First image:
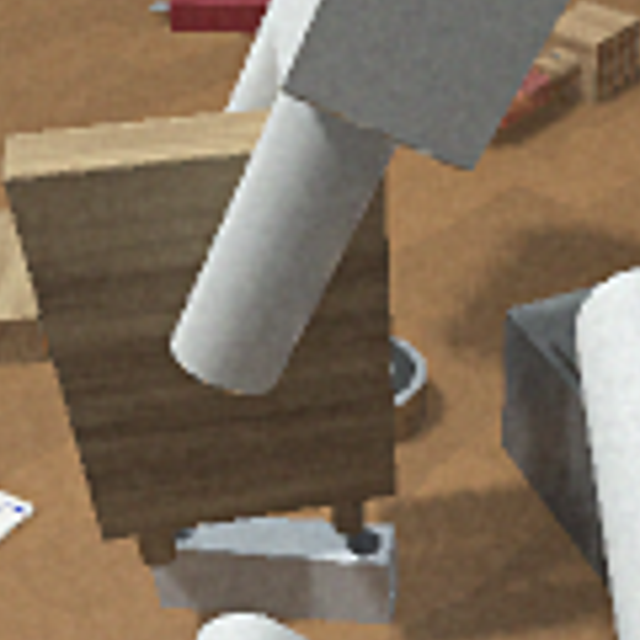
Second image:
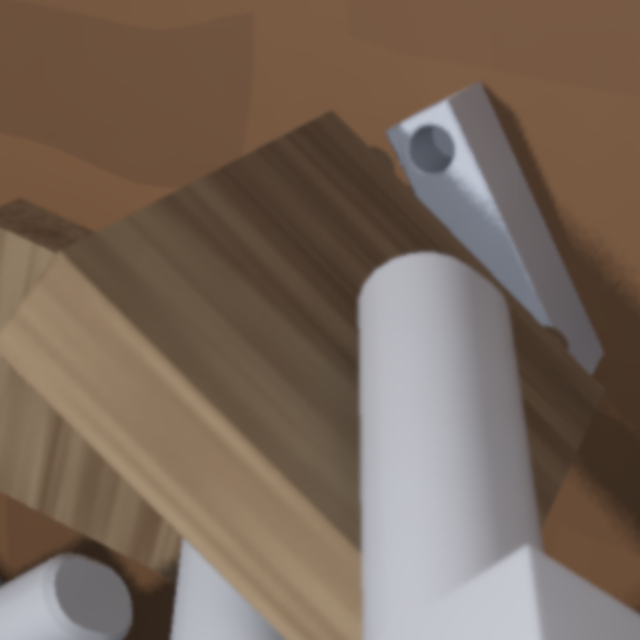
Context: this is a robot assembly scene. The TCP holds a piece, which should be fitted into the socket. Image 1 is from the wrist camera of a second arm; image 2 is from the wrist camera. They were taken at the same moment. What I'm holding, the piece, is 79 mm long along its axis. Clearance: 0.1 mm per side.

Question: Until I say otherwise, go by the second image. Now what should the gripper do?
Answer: Turn the piece 20° clockwise, as seen from its rear end. Shift the piece 3.4 mm to the right and 0.7 mm toward the bottom of the picture. Then guide it straight in.
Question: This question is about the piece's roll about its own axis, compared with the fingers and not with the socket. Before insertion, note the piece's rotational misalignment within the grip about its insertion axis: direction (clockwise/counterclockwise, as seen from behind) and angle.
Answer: Counterclockwise, 4°
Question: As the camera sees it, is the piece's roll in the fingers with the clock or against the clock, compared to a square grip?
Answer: against the clock
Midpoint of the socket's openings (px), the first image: [270, 535]
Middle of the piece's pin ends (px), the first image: [255, 542]
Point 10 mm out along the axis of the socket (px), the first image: [264, 495]
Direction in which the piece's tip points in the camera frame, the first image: [0.01, 0.71, 0.71]
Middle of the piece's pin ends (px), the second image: [461, 257]
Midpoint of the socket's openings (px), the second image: [484, 264]
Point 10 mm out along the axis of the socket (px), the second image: [464, 284]
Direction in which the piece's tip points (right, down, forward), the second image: [0.35, -0.40, 0.85]
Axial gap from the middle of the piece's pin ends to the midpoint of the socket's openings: 0.4 mm
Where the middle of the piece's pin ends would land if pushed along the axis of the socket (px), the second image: [461, 256]
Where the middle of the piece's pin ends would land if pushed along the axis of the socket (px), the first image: [255, 543]
